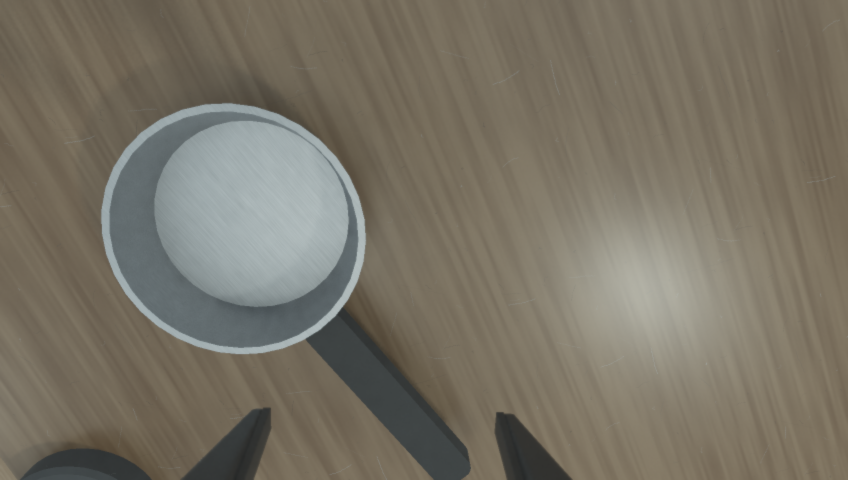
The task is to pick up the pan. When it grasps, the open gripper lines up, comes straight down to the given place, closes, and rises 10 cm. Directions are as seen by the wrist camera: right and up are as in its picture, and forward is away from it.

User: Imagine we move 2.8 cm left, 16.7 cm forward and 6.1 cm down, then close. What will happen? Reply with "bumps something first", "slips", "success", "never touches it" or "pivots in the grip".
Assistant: bumps something first

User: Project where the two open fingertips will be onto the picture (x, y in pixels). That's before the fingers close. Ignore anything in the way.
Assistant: [295, 438] and [411, 440]

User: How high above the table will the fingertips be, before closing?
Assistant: 2.4 cm

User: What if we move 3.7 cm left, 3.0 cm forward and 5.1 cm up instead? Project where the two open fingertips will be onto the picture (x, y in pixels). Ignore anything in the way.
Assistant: [183, 241] and [376, 248]

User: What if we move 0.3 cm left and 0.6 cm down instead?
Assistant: [261, 438] and [485, 442]

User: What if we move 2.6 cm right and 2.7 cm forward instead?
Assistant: [369, 393] and [562, 397]

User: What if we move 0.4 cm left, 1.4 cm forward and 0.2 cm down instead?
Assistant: [269, 409] and [476, 413]

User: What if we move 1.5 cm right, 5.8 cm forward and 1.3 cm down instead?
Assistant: [347, 406] and [515, 409]

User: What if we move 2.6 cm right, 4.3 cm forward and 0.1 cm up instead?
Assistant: [374, 379] and [553, 383]

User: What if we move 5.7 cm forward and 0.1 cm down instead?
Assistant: [308, 376] and [477, 380]
